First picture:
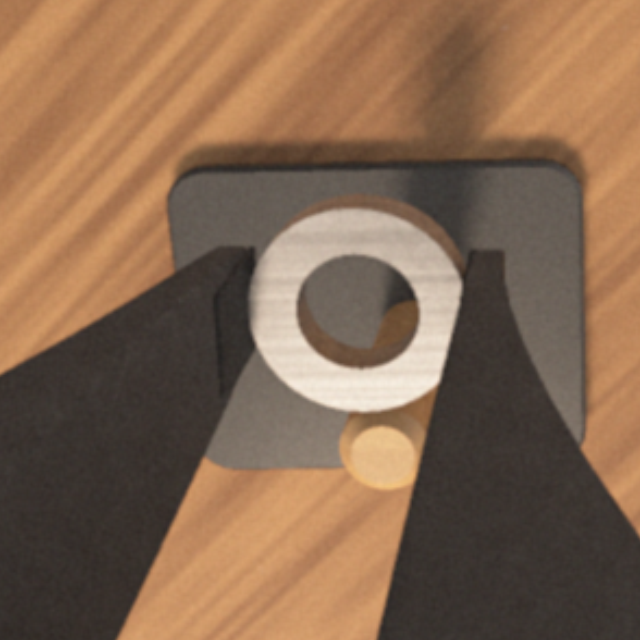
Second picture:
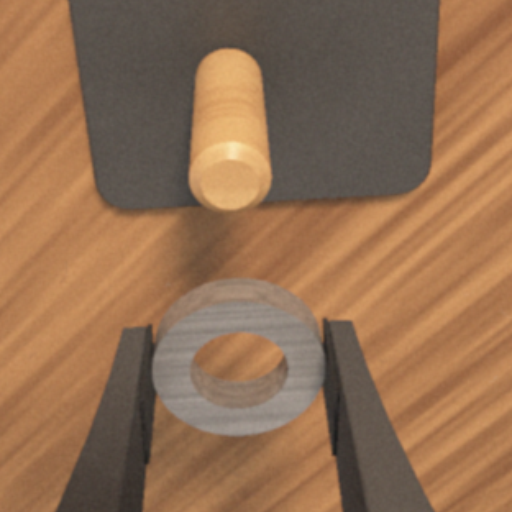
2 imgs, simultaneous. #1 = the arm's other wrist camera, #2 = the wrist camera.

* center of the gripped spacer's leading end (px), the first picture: (365, 293)
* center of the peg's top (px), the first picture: (382, 455)
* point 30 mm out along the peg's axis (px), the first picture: (348, 581)
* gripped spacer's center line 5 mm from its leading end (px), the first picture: (359, 308)
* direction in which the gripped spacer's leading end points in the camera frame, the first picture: [0.00, -0.30, 0.96]
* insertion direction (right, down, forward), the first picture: [0.00, -0.30, 0.96]
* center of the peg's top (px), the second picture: (230, 184)
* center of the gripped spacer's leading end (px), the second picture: (238, 345)
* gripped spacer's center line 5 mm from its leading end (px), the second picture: (239, 365)
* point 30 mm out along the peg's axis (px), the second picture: (232, 299)
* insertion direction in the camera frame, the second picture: [-0.05, -0.46, 0.89]
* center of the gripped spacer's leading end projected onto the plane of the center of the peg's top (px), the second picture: (237, 322)
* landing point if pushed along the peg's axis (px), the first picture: (372, 277)
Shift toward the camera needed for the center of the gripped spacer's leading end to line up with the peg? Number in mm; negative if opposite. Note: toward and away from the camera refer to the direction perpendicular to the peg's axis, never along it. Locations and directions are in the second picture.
27.7
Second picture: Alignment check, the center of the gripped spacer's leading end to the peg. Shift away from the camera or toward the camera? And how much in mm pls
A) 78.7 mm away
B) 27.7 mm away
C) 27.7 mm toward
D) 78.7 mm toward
C
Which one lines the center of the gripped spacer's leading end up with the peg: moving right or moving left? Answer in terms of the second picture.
left
